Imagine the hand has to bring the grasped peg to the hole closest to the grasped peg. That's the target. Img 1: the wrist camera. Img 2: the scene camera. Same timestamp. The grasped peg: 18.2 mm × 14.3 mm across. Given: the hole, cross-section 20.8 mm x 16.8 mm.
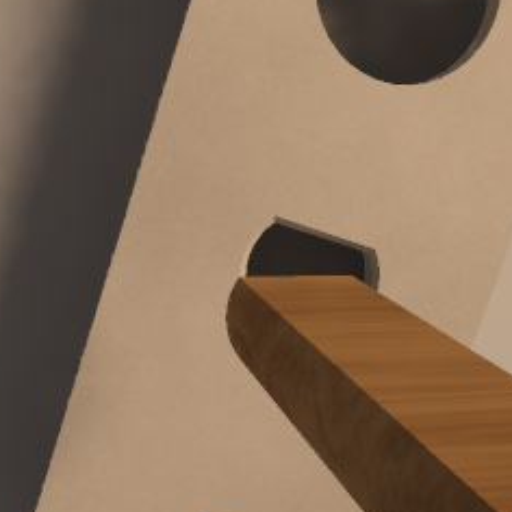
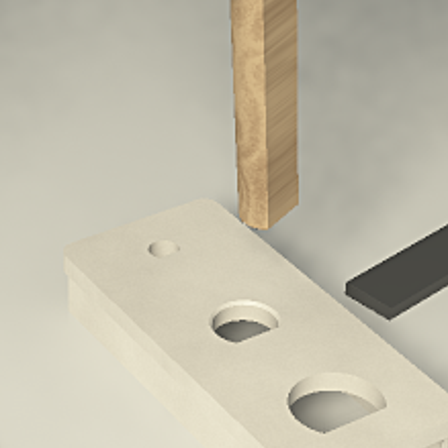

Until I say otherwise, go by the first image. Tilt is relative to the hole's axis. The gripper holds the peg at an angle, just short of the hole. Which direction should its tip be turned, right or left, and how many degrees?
Right, 5.6 degrees
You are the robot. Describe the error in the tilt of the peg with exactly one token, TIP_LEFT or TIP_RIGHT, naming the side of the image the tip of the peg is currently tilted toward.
TIP_LEFT
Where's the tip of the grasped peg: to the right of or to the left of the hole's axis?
left
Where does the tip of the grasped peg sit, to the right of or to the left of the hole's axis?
left
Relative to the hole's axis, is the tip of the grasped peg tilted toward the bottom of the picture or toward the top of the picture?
up
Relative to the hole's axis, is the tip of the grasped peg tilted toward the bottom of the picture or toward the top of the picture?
up
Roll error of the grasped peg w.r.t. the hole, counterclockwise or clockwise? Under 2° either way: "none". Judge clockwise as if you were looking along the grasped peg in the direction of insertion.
counterclockwise
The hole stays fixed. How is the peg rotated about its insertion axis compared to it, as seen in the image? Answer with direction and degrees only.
counterclockwise 17.8 degrees
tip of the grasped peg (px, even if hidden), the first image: [293, 314]
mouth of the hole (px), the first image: [310, 277]
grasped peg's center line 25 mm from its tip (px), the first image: [346, 361]
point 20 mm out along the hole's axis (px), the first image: [332, 295]
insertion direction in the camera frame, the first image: [-0.12, -0.26, 0.96]
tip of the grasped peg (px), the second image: [269, 213]
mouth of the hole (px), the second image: [245, 322]
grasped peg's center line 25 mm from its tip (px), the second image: [267, 140]
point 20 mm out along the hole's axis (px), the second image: [249, 268]
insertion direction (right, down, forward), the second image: [0.00, 0.69, 0.73]
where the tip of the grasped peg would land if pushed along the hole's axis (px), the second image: [260, 310]
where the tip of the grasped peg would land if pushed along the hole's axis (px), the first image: [261, 277]
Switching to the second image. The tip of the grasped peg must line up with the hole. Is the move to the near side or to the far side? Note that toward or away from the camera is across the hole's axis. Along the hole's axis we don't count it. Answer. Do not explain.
near side
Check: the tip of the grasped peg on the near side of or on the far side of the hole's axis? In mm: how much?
6.6 mm to the far side
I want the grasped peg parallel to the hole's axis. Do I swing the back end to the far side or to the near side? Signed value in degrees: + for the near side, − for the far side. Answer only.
-3.3
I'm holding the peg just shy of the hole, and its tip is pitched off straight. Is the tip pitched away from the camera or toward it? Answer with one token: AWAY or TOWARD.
AWAY
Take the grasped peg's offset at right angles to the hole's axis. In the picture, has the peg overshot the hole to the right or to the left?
It has overshot to the right.
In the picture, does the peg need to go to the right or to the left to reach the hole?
It needs to go to the left.
